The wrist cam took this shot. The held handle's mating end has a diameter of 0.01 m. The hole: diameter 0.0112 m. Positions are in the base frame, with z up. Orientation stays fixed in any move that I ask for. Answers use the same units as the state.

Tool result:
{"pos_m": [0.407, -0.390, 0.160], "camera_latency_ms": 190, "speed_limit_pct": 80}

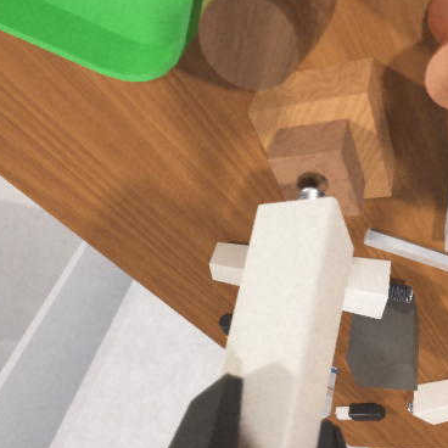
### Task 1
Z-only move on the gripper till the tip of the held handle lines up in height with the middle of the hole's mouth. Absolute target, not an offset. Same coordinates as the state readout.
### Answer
[0.407, -0.390, 0.149]
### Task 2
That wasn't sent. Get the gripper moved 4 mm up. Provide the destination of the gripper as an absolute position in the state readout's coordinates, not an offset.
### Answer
[0.407, -0.390, 0.164]
